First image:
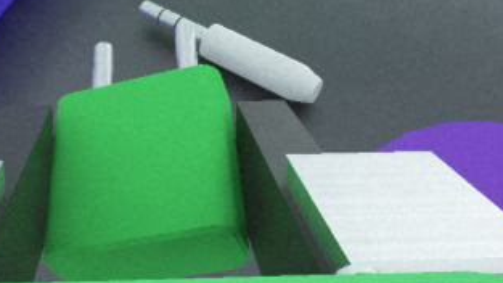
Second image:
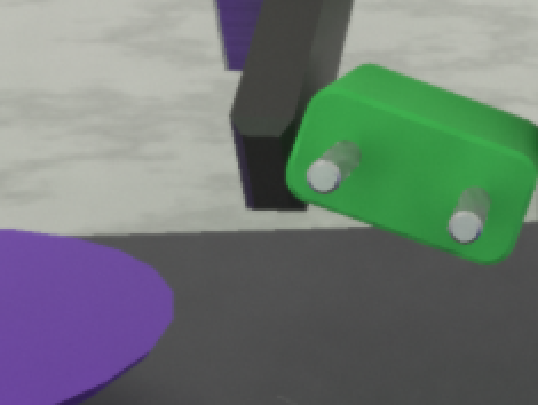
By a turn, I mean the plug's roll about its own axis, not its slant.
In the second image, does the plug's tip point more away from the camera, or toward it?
toward

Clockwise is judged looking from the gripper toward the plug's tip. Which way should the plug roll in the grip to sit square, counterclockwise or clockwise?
clockwise

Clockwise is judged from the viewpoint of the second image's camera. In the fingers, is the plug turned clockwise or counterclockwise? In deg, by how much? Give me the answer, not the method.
18 degrees clockwise
